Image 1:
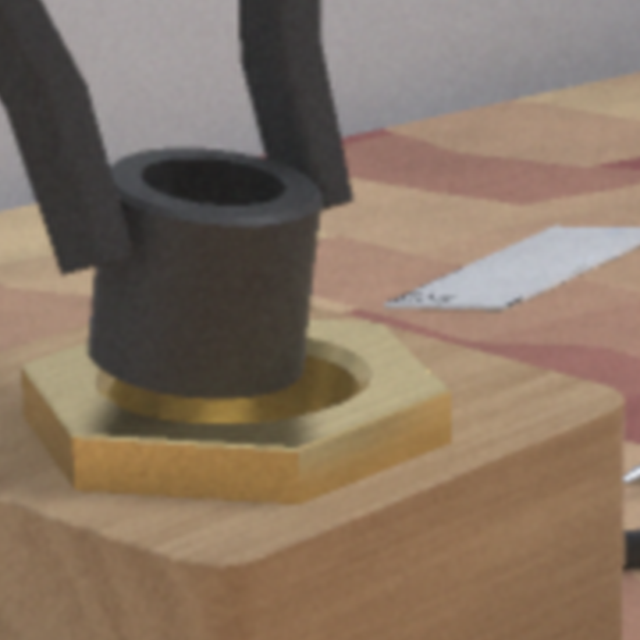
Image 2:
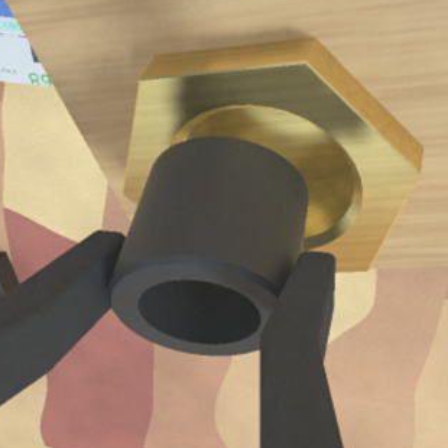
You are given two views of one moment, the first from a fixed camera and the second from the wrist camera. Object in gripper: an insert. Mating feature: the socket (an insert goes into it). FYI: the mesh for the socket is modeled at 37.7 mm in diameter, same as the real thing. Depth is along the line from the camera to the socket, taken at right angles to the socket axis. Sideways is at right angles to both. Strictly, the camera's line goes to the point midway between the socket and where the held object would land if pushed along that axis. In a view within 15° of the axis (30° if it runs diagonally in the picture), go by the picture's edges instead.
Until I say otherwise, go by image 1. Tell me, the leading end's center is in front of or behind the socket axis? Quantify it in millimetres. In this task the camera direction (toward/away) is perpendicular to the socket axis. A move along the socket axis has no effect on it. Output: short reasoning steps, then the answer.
Image 1: leading end at (195, 357), socket at (234, 376)
Image 2: leading end at (230, 192), socket at (264, 185)
Let g be the gap along the axis, d the offset away from image 1's camera, and s the offset to the right in image 1
s ≈ -5.7 mm
In image 1 it looks 2.9 mm out along the axis: 0.94 g + 0.33 d = 2.9
In image 2 it looks 3.6 mm out along the axis: 0.72 g - 0.68 d + 0.17 s = 3.6
Solving: g = 4.0 mm, d = -2.5 mm
Answer: in front, 2.5 mm
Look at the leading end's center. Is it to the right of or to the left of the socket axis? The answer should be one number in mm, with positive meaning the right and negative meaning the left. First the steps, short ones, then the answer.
Leading end at (195, 357), socket at (234, 376)
Gap along the axis ≈ 4.0 mm
Pushed straight in, it lands at (196, 383)
Its miss has a component of 37.8 px to the left
Scale that way ≈ 6.68 px/mm
Offset = 37.8 / 6.68 = 5.7 mm
Answer: -5.7
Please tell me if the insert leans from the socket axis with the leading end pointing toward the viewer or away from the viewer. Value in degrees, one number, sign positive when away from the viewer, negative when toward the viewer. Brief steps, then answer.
If it were straight, the insert would be seen about 71° from end-on
It's seen about 69° from end-on
Its back end leans 71 - 69 = 2° toward the viewer, so its leading end points away from the viewer
Answer: 2
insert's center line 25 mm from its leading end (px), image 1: (211, 200)
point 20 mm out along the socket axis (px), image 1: (230, 249)
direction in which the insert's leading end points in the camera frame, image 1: [-0.13, 0.92, 0.36]
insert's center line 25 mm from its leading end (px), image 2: (203, 299)
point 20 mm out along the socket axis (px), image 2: (238, 258)
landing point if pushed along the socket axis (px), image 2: (235, 179)
